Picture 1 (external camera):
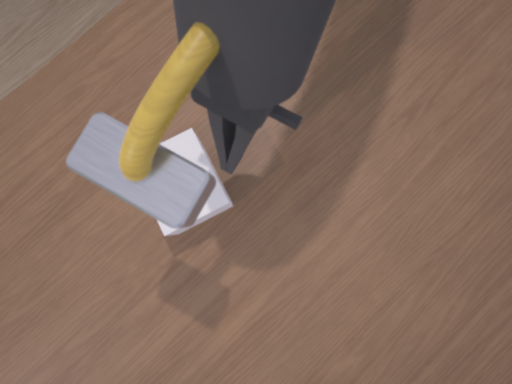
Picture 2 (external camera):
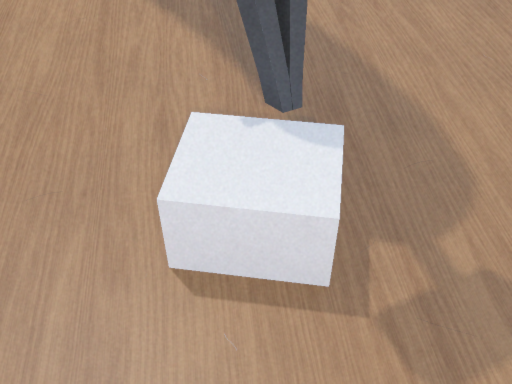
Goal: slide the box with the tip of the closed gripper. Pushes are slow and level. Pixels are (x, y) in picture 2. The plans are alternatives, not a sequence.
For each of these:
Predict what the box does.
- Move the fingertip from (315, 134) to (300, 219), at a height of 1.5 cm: It slides, and turns clockwise by about 40° (seen from above).
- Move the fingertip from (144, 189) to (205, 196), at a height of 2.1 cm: It slides along with almost no turn.
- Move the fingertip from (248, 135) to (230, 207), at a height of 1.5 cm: It slides, and turns counterclockwise by about 30° (seen from above).
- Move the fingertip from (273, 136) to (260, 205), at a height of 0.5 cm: It slides along with almost no turn.
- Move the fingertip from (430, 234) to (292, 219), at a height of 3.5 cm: It slides, and turns clockwise by about 15° (seen from above).
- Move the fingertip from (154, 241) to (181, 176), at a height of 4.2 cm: It slides, and turns clockwise by about 30° (seen from above).
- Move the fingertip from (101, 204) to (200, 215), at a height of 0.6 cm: It slides along with almost no turn.
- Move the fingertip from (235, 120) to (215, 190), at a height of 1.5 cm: It slides, and turns counterclockwise by about 25° (seen from above).
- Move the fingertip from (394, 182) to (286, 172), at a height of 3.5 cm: It slides, and turns counterclockwise by about 25° (seen from above).
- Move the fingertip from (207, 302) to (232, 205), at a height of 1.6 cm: It slides, and turns clockwise by about 45° (seen from above).
